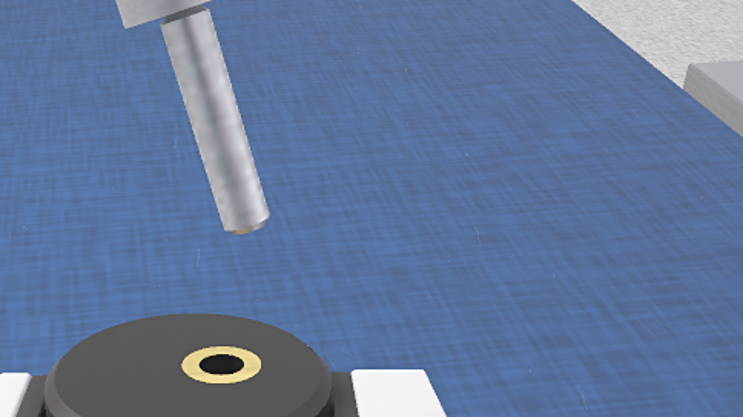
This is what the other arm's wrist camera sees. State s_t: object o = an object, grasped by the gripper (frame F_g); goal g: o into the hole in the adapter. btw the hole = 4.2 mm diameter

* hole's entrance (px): [221, 364]
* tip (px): [248, 228]
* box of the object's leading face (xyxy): [233, 222, 264, 234]
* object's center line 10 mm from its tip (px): [213, 110]
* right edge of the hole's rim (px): [244, 364]
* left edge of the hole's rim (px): [198, 365]
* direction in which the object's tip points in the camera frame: [0.30, 0.88, 0.37]
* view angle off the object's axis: 78°
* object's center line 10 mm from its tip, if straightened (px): [248, 108]
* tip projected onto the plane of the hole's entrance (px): [249, 374]

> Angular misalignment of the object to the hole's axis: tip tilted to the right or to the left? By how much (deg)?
17° right

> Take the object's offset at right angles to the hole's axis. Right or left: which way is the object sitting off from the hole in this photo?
right

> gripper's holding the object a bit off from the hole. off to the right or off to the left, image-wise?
to the right

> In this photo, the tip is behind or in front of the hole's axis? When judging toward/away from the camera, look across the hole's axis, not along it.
in front

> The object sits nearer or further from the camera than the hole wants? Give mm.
Nearer, 2 mm.

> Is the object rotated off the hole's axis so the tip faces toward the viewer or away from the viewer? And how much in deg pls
8° toward

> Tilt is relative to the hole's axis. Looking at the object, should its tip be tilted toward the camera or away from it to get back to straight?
away
